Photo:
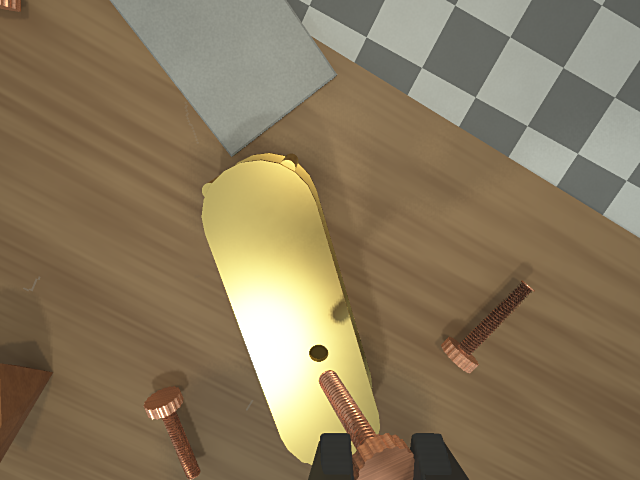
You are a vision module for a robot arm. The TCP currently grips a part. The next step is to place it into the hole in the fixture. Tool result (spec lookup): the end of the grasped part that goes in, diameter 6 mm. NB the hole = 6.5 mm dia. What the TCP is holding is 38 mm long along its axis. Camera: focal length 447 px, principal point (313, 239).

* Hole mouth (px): (318, 353)
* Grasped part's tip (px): (327, 378)
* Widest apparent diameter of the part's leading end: 20 px
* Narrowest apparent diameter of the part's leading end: 16 px
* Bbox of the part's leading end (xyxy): [318, 369, 337, 387]
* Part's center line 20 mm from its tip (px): (354, 422)
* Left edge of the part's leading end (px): (318, 380)
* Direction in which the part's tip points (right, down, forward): [-0.30, -0.26, 0.92]
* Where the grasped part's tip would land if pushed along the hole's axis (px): (326, 346)

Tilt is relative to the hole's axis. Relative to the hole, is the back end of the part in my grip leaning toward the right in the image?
Yes

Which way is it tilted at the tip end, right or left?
left

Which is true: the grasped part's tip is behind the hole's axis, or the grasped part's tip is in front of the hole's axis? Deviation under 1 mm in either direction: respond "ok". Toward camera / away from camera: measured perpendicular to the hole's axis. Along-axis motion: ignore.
In front

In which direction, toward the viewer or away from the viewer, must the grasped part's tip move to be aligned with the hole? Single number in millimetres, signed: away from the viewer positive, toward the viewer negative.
2.6
